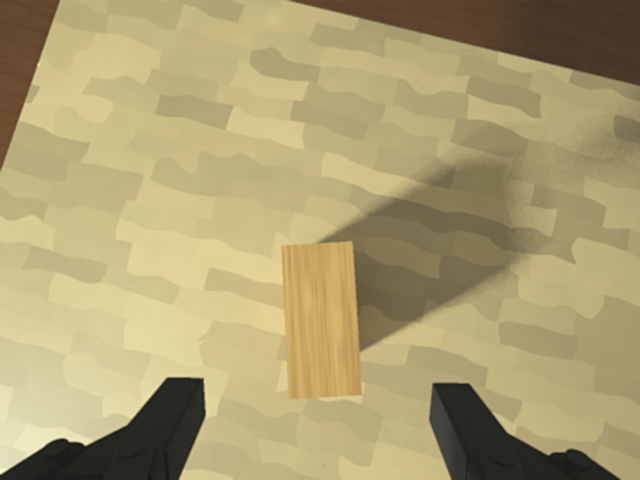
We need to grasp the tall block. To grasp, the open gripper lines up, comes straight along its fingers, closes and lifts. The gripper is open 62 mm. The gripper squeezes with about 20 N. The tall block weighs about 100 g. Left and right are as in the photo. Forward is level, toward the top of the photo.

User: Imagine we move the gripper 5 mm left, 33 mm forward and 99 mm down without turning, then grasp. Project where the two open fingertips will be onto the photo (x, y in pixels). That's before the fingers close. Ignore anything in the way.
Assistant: (250, 277) and (367, 280)

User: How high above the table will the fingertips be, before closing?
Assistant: 46 mm

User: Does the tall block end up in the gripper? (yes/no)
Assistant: yes
